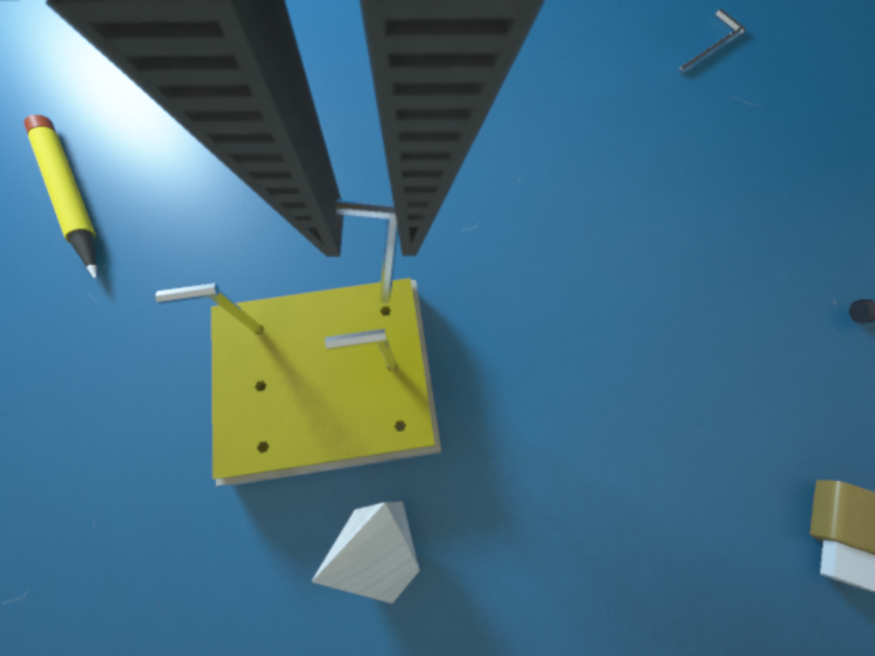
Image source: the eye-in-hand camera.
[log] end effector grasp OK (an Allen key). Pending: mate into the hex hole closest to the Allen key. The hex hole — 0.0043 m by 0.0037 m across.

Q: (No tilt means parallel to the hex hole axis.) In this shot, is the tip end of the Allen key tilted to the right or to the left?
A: It's tilted to the left.

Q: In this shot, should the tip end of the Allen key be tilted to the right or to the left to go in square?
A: It should be tilted to the right.

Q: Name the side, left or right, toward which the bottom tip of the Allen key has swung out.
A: left

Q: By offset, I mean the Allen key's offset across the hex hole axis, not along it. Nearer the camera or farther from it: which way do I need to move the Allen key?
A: Farther from it.

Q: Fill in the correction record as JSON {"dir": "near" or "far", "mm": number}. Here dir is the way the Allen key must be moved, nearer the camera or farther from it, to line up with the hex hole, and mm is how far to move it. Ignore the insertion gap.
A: {"dir": "far", "mm": 1.5}

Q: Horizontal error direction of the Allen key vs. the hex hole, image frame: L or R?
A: R

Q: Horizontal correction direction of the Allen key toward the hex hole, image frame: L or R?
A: L

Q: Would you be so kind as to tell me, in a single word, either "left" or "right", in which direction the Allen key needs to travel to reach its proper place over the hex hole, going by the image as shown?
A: left

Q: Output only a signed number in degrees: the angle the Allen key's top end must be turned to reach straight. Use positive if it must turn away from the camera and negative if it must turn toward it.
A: -9

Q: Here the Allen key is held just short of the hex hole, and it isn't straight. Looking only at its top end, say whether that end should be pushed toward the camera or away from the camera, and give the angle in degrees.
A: Toward the camera, 9°
